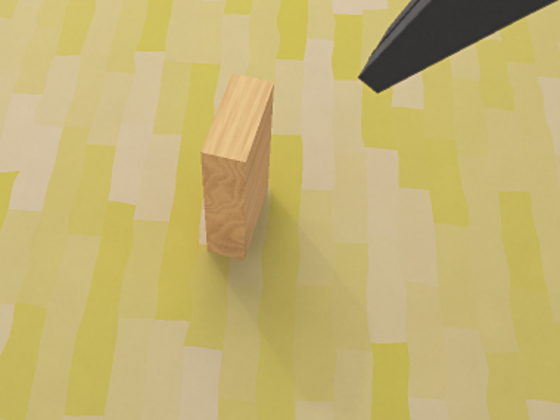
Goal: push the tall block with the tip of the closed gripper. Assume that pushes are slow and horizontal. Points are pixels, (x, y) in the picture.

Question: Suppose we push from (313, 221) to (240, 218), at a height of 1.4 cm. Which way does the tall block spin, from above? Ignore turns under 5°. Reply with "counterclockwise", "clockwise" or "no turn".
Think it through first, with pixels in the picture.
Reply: In the picture, it goes mostly left.
The center of mass is at (238, 172). Projected to the push's height, it's at (238, 199).
The push's line passes below the center of mass.
Pushing left, below the center of mass, turns it clockwise.
Answer: clockwise
